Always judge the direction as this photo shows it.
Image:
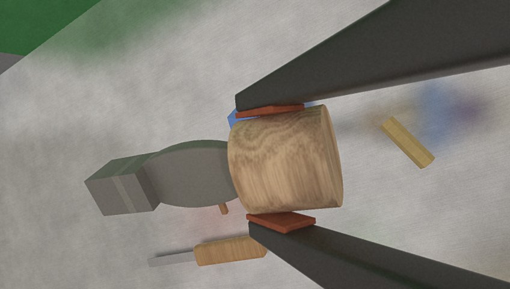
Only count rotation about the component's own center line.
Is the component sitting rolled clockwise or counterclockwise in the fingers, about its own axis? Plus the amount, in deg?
22 deg counterclockwise

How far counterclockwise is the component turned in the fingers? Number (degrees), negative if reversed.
22
